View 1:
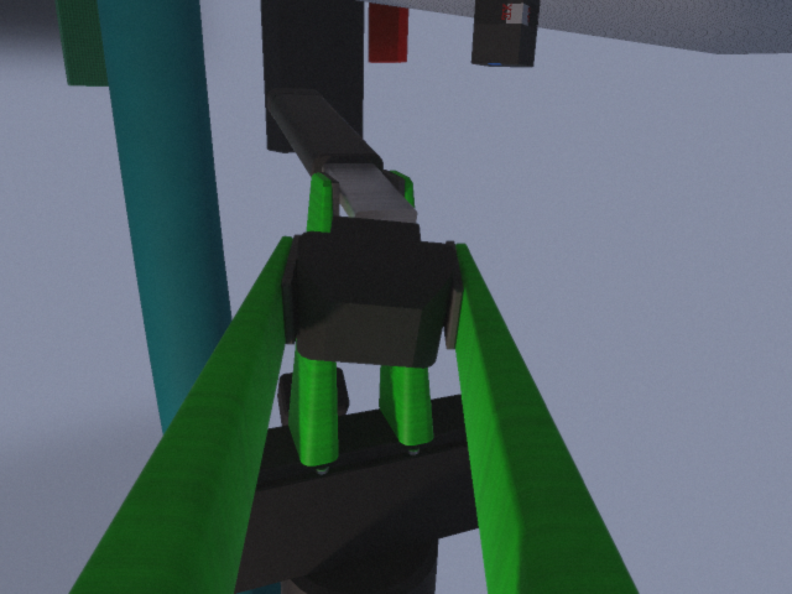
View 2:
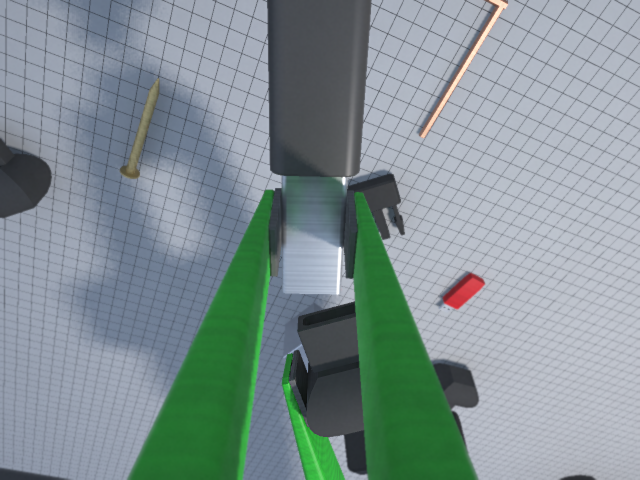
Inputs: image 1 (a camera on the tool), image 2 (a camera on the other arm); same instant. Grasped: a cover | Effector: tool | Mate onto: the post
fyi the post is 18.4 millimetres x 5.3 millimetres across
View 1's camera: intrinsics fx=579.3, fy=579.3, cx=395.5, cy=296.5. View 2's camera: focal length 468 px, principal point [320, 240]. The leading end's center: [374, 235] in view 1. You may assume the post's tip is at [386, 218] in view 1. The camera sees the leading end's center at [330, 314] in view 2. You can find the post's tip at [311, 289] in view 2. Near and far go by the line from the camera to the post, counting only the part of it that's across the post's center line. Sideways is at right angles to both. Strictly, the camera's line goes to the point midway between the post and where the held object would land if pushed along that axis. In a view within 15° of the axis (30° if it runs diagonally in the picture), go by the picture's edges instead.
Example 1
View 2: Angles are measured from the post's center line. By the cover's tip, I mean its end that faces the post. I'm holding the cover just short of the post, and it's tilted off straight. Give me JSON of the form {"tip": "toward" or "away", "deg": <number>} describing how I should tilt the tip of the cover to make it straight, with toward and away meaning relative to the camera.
{"tip": "toward", "deg": 3.4}
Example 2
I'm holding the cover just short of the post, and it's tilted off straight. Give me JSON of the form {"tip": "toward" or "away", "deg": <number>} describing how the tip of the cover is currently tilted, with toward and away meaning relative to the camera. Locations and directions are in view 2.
{"tip": "away", "deg": 3.4}
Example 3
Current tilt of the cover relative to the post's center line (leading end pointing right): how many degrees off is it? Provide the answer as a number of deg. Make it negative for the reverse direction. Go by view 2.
-18.7
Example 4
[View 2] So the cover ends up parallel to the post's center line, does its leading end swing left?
No
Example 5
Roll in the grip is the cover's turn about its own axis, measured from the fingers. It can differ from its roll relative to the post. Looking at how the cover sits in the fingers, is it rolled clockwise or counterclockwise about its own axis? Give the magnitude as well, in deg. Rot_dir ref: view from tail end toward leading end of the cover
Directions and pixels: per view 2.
Clockwise, 3.4°
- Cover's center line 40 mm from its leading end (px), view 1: [371, 330]
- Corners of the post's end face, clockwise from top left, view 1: [355, 211], [418, 208], [415, 226], [353, 229]
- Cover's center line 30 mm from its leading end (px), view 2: [355, 387]
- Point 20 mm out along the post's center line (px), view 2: [310, 341]
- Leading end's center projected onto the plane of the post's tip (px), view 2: [331, 289]
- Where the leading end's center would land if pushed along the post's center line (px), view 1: [364, 220]
